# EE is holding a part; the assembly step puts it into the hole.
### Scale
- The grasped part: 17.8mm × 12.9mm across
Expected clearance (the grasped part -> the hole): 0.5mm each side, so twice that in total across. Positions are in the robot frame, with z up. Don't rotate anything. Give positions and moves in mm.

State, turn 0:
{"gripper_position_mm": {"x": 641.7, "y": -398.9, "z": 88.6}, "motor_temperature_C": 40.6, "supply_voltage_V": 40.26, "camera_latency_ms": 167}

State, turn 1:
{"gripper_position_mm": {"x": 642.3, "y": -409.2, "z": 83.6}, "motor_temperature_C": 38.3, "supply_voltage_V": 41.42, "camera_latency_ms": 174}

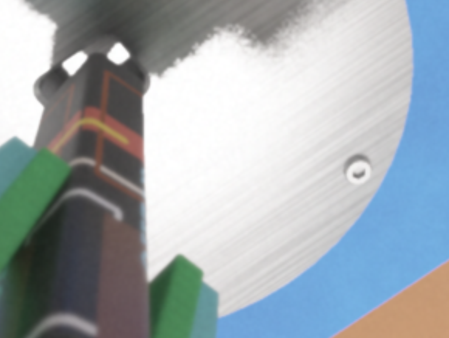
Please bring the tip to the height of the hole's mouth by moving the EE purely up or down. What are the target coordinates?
{"x": 642.3, "y": -409.2, "z": 76.3}
